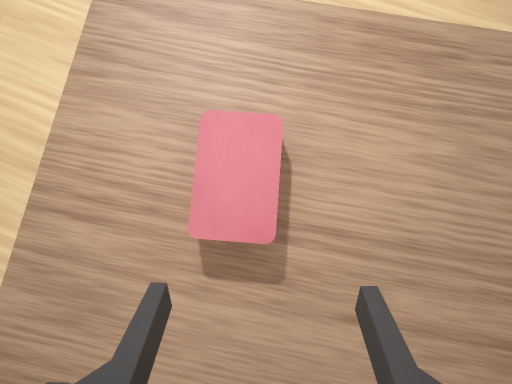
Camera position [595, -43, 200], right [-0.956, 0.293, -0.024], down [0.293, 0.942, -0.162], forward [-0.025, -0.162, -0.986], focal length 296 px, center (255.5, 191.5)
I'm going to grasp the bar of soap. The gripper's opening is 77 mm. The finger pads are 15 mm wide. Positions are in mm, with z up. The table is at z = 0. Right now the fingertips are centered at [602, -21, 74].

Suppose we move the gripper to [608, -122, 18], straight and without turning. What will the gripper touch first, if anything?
The bar of soap

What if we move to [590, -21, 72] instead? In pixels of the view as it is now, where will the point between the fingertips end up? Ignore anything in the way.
[289, 287]

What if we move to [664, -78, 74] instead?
[88, 208]

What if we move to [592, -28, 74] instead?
[280, 274]
